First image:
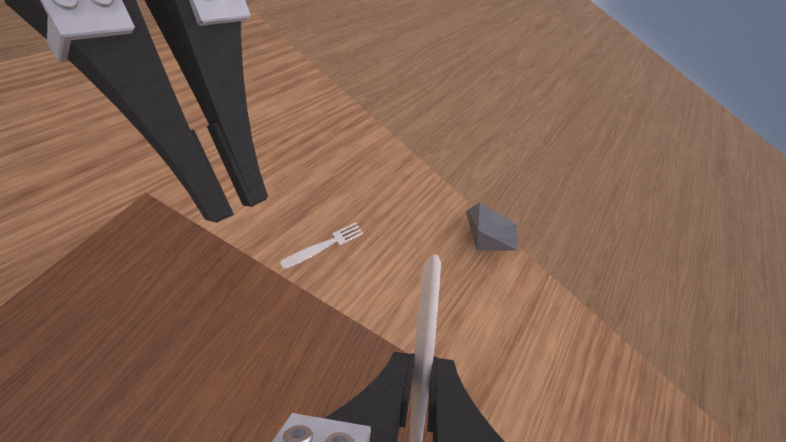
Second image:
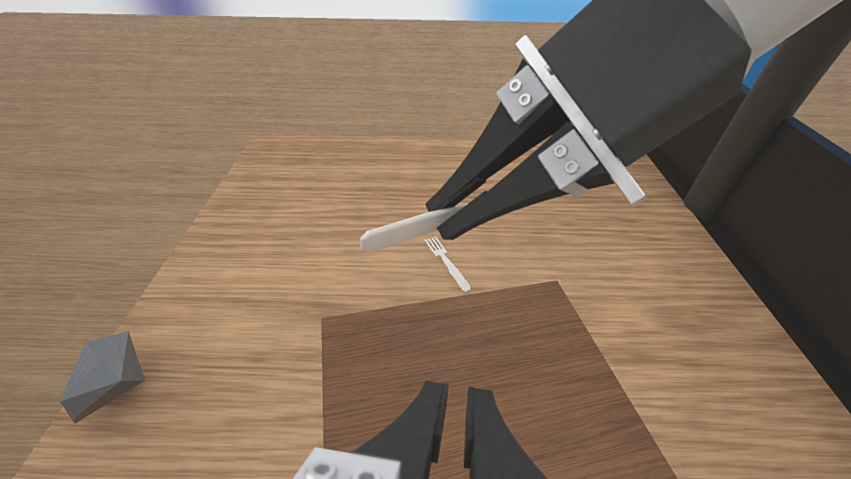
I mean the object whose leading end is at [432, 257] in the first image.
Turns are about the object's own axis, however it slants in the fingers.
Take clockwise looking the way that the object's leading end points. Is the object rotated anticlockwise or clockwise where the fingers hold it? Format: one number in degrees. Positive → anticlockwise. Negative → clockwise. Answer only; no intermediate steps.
-24
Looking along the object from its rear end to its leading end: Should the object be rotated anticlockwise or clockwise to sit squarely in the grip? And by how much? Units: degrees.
anticlockwise, 24 deg
